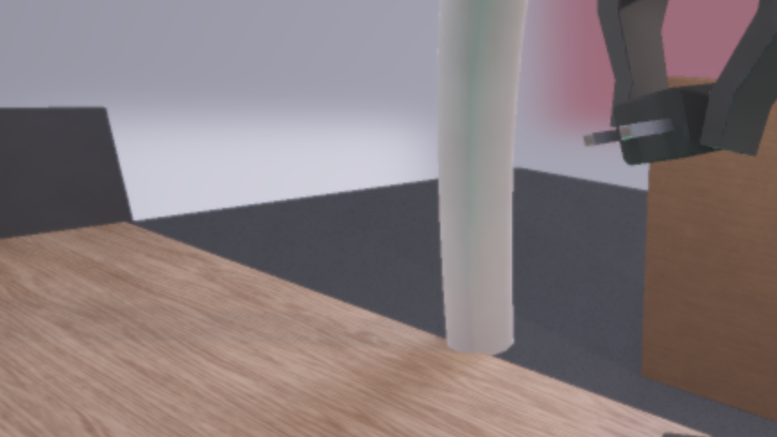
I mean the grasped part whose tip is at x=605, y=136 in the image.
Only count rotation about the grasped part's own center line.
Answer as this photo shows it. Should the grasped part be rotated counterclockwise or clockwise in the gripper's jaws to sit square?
Clockwise
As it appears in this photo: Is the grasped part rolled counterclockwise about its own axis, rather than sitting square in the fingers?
Yes
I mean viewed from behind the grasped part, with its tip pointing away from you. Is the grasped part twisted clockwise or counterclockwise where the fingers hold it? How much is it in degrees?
14 degrees clockwise
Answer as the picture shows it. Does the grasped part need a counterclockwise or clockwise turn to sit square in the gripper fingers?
Clockwise
